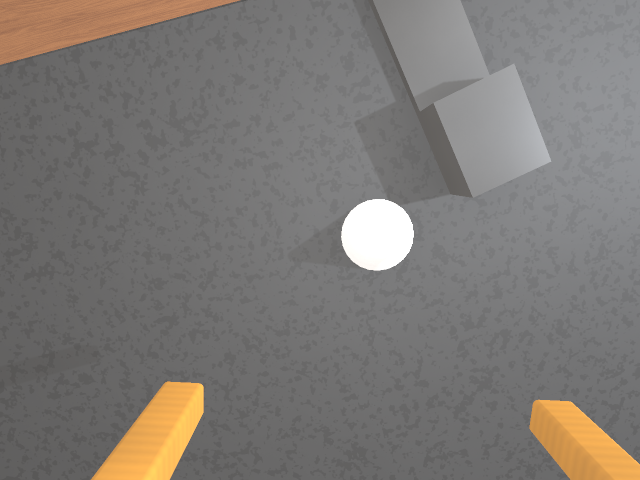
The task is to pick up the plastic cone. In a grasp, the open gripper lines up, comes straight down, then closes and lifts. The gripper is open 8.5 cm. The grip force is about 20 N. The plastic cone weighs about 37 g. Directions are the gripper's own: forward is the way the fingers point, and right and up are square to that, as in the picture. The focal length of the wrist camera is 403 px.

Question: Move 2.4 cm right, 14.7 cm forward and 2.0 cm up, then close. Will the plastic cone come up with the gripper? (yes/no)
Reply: yes

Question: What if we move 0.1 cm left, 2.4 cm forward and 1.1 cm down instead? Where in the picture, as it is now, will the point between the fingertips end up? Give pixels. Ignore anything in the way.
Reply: [352, 395]

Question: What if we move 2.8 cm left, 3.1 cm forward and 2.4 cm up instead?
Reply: [277, 281]

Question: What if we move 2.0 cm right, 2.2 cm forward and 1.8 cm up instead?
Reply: [429, 316]

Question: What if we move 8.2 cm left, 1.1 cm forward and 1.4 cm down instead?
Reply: [80, 414]

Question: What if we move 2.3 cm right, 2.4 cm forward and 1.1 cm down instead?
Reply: [426, 398]

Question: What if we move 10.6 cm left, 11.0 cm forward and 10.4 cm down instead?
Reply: [149, 455]

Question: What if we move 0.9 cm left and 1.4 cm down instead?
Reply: [331, 451]

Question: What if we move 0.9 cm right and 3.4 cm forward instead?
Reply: [384, 352]
